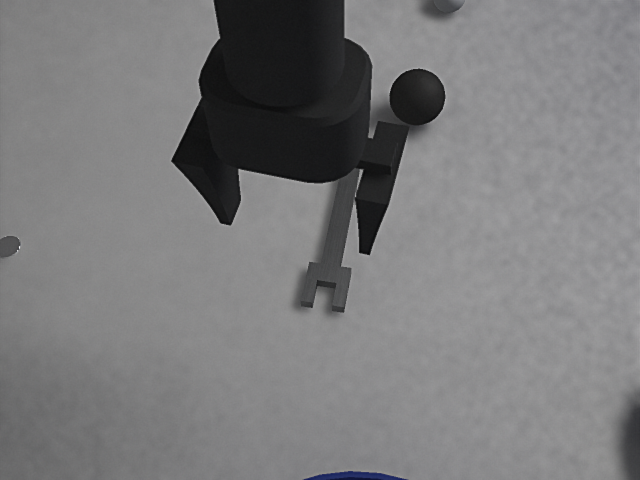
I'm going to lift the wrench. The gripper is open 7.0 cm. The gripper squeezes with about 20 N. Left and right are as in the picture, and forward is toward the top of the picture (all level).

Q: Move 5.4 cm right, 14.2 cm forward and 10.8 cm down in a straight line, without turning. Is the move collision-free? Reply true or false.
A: true
